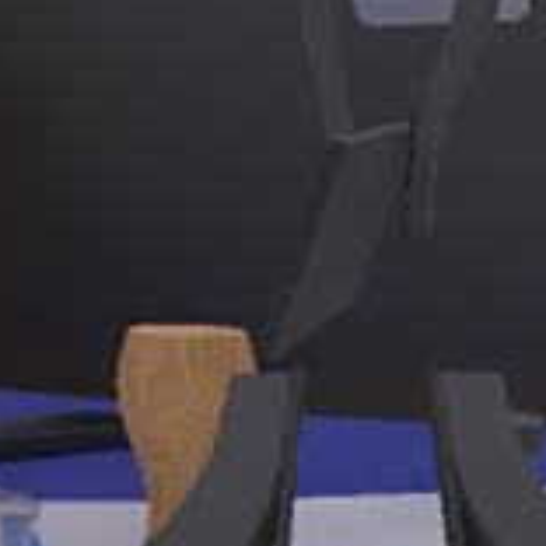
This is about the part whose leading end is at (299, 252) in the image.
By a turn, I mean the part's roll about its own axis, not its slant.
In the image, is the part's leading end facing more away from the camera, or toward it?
Toward
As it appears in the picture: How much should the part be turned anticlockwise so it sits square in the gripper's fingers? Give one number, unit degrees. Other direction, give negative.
22
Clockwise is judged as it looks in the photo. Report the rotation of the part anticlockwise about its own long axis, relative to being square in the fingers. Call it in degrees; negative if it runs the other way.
-22
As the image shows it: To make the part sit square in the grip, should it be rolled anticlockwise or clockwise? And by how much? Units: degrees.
Anticlockwise, 22 degrees
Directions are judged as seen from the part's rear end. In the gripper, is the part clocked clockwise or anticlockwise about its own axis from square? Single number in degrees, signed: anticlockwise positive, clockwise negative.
22
